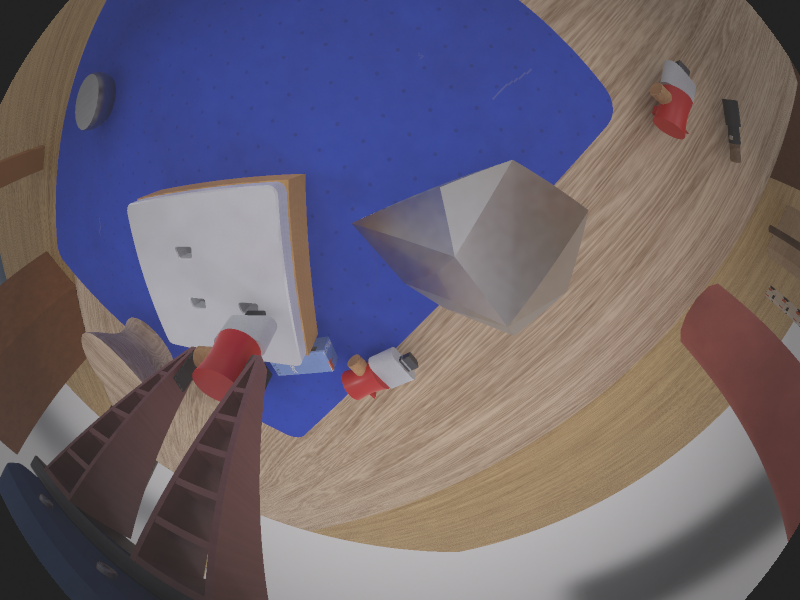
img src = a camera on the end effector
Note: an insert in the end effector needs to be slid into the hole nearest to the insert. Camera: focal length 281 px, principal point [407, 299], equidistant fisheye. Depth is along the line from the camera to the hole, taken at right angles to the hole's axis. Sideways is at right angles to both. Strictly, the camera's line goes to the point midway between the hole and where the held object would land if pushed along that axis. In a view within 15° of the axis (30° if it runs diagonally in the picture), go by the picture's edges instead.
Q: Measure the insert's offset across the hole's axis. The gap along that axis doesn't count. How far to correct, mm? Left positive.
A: 5.3 mm
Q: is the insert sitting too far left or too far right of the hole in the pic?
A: too far right
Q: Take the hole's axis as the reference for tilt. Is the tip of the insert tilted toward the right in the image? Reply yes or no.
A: no
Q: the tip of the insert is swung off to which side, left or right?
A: left
